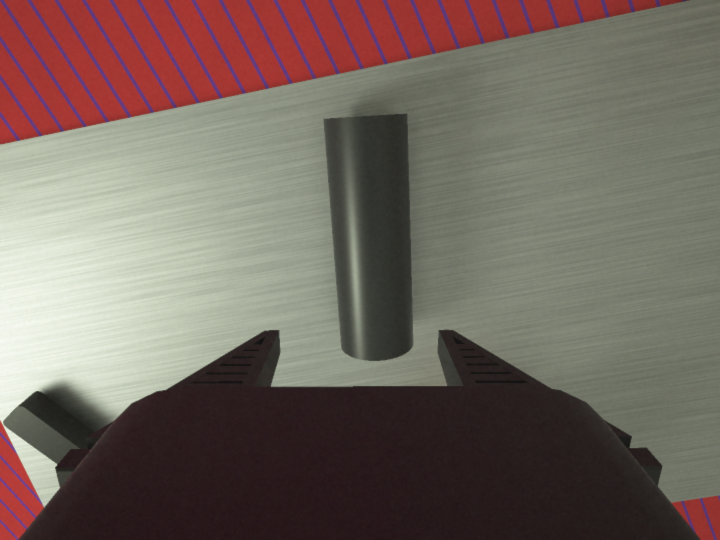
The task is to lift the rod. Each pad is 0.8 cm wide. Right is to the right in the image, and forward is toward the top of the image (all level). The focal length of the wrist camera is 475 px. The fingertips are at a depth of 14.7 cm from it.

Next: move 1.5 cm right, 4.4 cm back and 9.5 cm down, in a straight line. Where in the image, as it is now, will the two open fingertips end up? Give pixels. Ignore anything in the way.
(340, 335) and (432, 335)

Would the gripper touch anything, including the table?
No

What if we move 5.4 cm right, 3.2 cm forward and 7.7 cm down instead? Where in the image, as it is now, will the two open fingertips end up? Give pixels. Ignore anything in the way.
(425, 198) and (536, 198)

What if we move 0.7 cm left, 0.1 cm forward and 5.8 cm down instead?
(285, 279) and (400, 278)

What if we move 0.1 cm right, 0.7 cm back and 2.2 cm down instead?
(292, 331) and (429, 330)

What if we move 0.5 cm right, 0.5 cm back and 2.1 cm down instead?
(304, 327) and (442, 327)

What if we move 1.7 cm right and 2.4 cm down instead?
(337, 311) and (474, 311)

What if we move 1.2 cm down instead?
(285, 324) and (432, 324)

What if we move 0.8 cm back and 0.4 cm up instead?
(279, 369) and (438, 369)

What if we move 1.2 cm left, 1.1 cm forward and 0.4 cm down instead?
(241, 303) and (398, 303)
